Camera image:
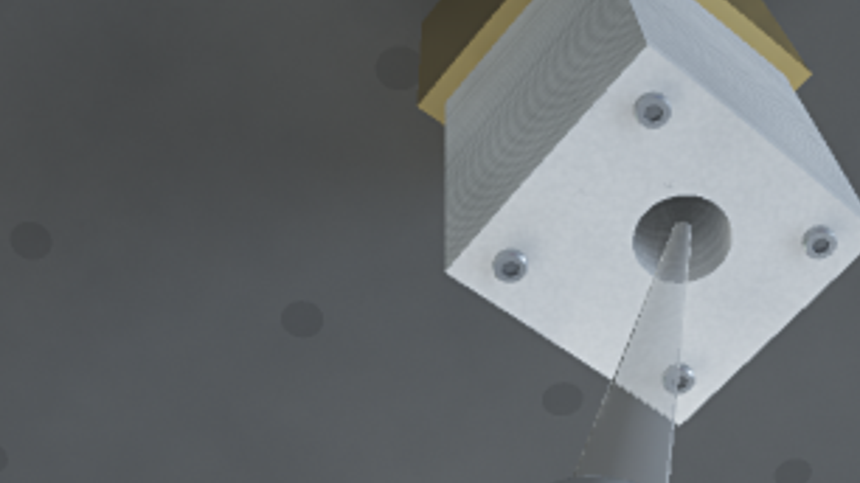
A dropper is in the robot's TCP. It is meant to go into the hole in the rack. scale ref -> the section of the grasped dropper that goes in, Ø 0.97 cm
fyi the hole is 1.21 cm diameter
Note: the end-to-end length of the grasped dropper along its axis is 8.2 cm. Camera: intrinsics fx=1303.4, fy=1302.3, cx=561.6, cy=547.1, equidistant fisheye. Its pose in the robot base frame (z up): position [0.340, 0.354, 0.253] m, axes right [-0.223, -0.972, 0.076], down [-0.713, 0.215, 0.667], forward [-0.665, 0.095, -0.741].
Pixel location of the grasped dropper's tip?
[682, 228]

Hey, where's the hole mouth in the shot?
[682, 239]

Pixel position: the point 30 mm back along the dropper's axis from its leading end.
[633, 432]

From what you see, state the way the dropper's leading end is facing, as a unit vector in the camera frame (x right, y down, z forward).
[0.22, -0.81, 0.55]

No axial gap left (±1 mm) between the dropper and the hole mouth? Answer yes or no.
no

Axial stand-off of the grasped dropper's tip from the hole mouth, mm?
9.1 mm

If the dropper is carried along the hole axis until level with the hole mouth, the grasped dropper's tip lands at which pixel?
[670, 192]

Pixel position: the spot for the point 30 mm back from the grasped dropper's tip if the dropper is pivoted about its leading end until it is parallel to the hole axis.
[731, 381]

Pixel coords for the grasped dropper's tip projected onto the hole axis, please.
[694, 277]

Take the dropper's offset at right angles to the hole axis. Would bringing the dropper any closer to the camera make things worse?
Yes

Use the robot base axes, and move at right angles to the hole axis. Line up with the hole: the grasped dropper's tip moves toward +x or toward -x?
-x

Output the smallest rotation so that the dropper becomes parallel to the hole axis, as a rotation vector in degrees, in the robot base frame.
[20, 10, 0]

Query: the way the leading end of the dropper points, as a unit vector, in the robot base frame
[0.16, -0.33, -0.93]

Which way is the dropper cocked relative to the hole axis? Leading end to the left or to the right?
right

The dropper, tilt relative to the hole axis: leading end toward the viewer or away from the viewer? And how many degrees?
toward, 8°

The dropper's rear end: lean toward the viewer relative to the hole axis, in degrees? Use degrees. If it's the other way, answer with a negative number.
-8

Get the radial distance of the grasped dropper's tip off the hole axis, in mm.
6.7 mm
